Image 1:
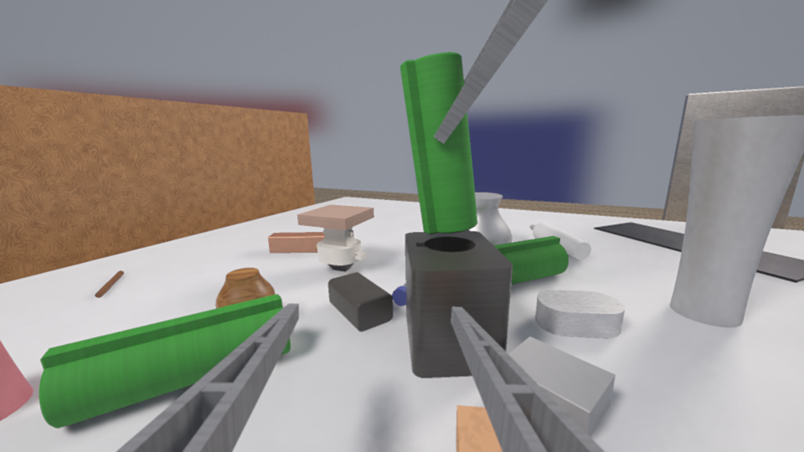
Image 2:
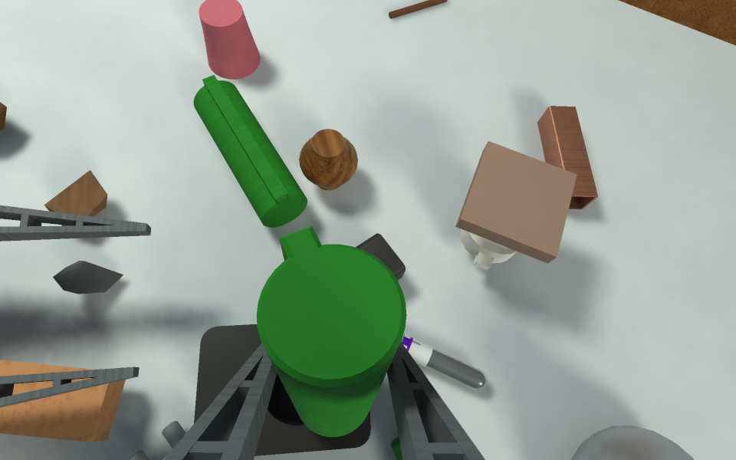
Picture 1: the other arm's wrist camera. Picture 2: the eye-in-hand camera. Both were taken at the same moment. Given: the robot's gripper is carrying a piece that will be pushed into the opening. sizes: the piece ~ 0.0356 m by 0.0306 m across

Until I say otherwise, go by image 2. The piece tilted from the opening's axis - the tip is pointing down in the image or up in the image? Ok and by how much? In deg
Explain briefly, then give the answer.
Tip at (333, 395)
50 mm back along its center line: (333, 365)
If it were straight, that would be at (333, 388)
The difference has a component of 23.5 px up in the image
At about 3.53 px/mm, that's 23.5 / 3.53 = 6.7 mm
Its rear end leans asin(6.7 / 50) = 8° that way, so its tip points down in the image
So: 8° down

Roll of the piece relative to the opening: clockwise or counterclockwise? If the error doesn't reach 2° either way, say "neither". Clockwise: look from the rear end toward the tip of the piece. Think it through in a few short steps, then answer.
Across its tip, its midline runs from (301, 411) to (365, 379)
Matched to the opening, that would run from (298, 397) to (368, 392)
So it's rolled about 22° counterclockwise
So: Counterclockwise

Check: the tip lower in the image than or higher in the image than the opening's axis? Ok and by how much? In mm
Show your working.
Tip at (333, 395), opening at (299, 384)
Gap along the axis ≈ 6.9 mm
Pushed straight in, it lands at (333, 396)
Its miss has a component of 11.0 px down in the image
Scale that way ≈ 2.56 px/mm
Offset = 11.0 / 2.56 = 4.3 mm
So: 4.3 mm lower

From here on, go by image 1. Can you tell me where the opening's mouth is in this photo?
(449, 243)

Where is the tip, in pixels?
(453, 226)

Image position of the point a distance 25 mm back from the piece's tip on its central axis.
(449, 188)

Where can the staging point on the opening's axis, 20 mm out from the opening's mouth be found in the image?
(450, 211)

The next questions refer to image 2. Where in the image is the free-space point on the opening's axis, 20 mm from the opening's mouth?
(295, 381)

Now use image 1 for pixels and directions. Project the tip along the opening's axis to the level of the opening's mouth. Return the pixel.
(453, 236)
